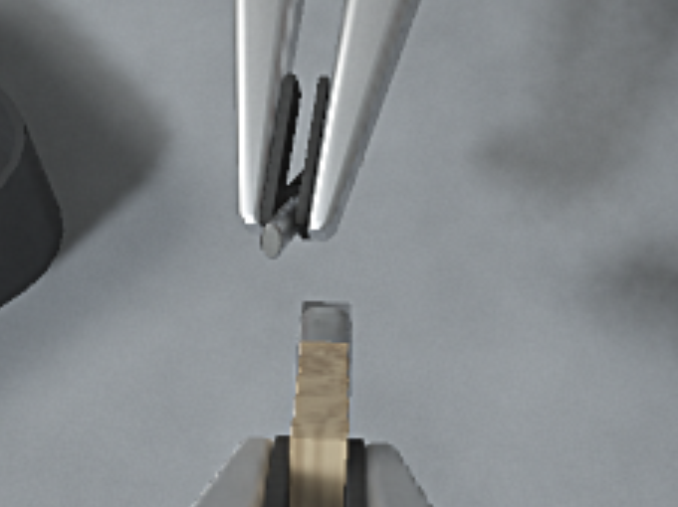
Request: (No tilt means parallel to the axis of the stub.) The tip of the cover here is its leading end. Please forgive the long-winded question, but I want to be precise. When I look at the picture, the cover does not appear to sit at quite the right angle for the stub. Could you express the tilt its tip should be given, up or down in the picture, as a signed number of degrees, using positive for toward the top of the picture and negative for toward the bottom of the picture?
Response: +4°
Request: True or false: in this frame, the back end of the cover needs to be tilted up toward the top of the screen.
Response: False
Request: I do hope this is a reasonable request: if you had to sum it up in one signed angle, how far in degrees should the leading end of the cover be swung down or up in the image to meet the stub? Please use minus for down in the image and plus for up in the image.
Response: +4°
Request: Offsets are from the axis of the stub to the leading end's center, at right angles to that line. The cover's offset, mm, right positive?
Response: 11 mm
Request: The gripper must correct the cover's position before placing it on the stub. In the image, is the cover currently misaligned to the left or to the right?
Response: To the right
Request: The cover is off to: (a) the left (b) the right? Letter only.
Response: b
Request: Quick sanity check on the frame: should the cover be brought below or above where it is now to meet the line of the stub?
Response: Above
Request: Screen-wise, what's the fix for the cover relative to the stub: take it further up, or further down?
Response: Take it further up on the screen.
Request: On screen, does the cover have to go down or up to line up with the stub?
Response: Up
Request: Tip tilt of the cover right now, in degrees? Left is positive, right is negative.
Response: +10°
